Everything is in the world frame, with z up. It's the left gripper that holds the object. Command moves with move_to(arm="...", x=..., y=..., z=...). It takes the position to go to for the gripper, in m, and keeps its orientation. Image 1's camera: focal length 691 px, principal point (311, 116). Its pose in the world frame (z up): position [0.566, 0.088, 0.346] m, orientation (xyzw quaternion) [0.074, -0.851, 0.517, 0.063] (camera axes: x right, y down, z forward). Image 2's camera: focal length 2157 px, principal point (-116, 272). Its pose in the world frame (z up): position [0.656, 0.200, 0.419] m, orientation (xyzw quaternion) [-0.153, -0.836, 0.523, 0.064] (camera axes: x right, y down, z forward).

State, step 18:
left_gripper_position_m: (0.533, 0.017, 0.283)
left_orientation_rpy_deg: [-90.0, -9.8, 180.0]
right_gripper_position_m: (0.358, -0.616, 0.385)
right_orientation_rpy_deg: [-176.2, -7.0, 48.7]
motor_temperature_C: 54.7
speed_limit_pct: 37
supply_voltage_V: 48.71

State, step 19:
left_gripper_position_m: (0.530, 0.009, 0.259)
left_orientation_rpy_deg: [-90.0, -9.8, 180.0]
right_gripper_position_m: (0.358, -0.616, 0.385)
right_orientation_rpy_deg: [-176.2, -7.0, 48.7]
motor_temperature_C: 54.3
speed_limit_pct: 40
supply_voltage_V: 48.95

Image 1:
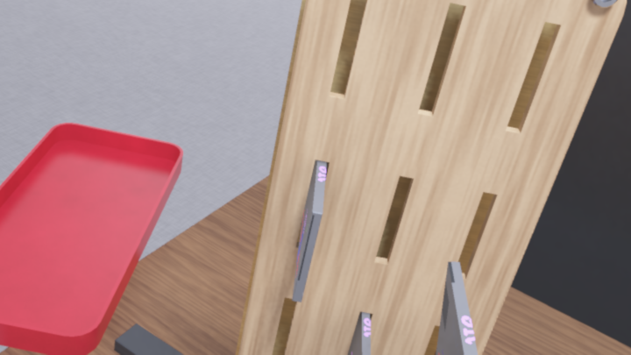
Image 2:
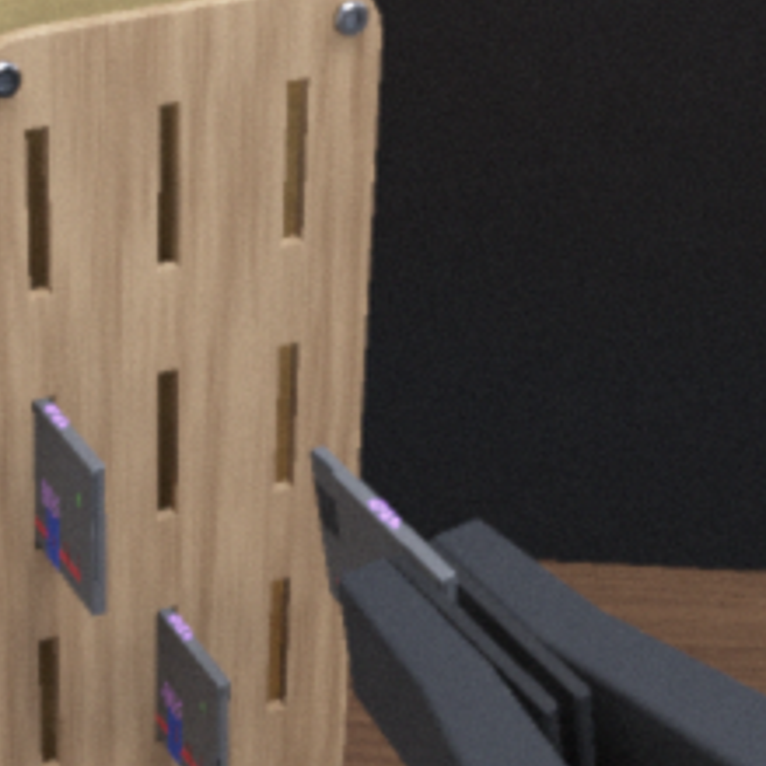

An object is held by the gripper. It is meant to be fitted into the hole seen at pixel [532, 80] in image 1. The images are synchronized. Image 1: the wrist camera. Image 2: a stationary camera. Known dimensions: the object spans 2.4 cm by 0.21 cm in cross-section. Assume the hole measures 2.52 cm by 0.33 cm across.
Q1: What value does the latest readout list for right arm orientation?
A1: [-176.2, -7.0, 48.7]
